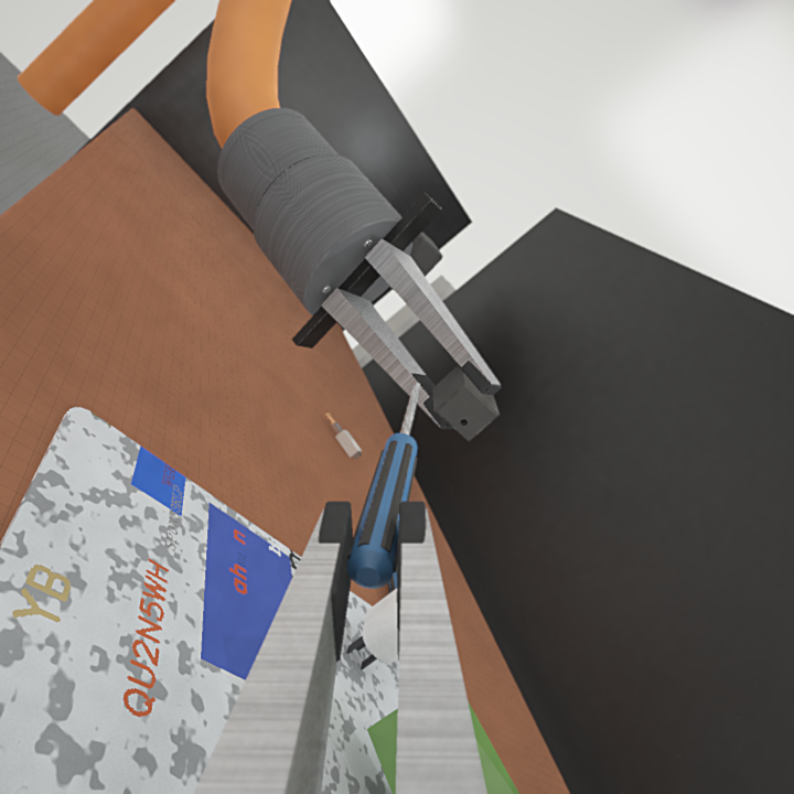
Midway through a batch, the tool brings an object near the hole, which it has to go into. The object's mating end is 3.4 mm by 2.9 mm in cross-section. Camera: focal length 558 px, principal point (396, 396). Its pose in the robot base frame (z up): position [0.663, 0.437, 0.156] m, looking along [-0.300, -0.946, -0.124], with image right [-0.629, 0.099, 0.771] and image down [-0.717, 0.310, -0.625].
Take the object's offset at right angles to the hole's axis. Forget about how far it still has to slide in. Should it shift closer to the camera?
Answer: No
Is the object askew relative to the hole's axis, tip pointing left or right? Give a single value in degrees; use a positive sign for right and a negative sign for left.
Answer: 5
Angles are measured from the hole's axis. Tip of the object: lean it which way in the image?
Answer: Left
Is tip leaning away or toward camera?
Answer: away
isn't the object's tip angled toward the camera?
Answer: no
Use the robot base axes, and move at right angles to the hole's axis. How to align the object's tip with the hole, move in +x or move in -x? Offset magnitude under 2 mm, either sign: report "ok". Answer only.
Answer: -x
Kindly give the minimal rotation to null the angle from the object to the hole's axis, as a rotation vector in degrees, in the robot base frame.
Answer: [2, 1, 6]
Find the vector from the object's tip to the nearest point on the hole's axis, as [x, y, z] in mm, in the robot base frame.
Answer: [-31.6, 0.7, 4.3]
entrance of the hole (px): (463, 422)
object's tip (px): (417, 385)
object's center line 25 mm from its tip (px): (412, 404)
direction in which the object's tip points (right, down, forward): [0.12, -0.35, 0.93]
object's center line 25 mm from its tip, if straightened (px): (417, 408)
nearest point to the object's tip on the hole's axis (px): (464, 427)
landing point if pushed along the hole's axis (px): (417, 381)
